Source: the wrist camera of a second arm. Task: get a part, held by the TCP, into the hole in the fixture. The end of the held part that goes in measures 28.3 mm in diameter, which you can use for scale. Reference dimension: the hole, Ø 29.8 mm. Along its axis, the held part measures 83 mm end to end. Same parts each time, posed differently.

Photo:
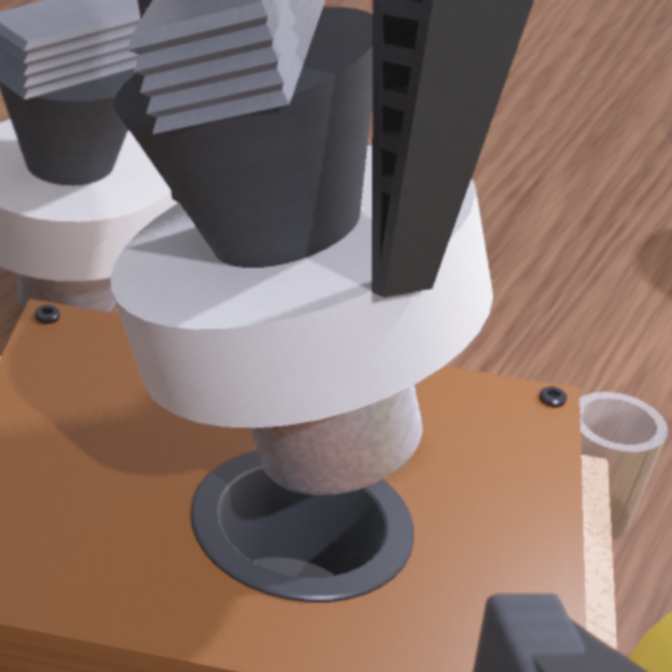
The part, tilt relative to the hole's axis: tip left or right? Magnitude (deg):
right, 21°

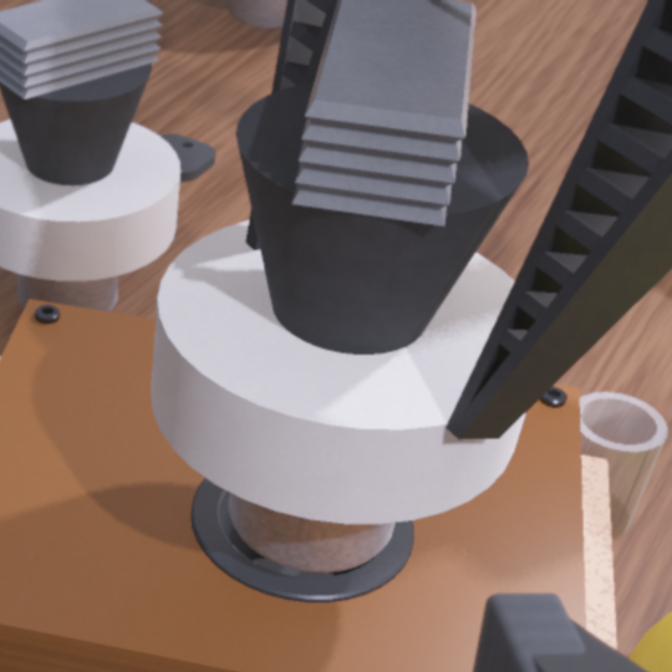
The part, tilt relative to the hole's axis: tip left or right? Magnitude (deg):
0°

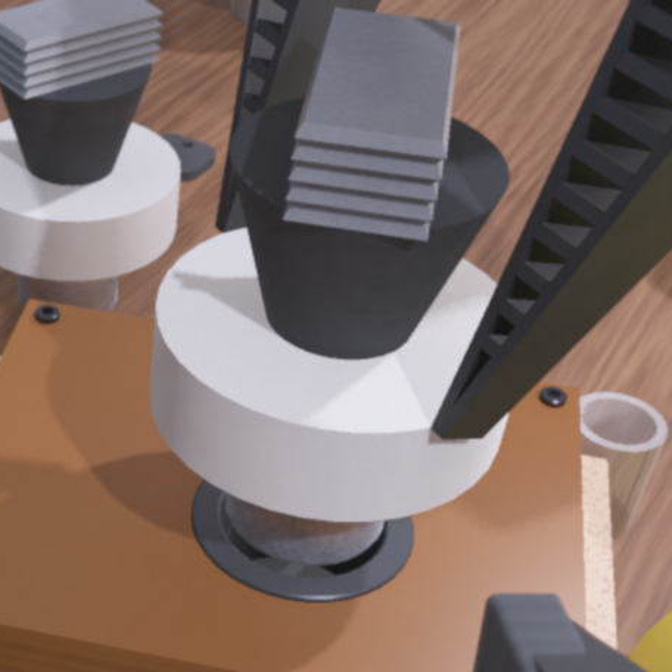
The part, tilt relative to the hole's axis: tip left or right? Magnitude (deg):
0°

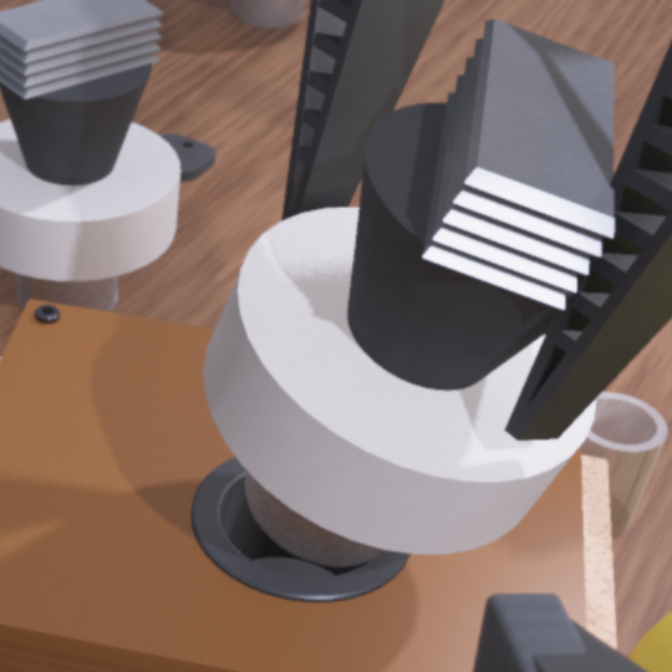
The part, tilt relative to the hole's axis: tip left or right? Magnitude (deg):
left, 14°
